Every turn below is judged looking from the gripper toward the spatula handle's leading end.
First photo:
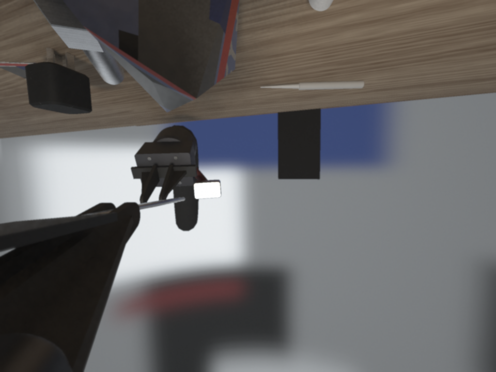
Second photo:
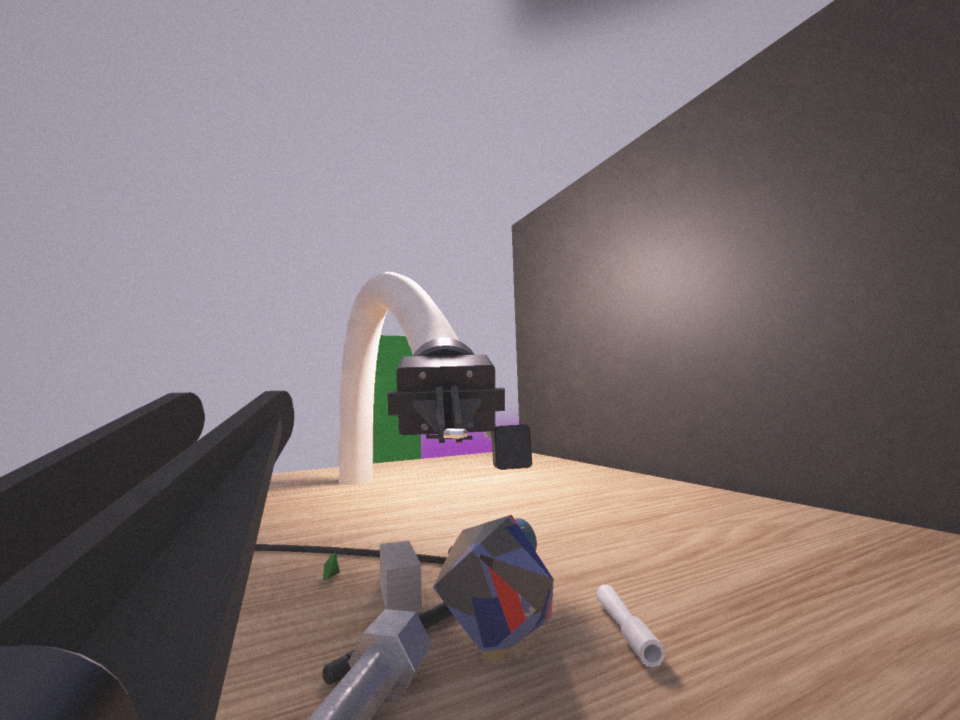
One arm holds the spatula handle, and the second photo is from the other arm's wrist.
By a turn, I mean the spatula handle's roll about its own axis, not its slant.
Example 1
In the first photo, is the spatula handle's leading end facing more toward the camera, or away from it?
Away

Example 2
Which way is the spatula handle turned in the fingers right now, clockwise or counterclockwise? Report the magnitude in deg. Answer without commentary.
4 deg counterclockwise
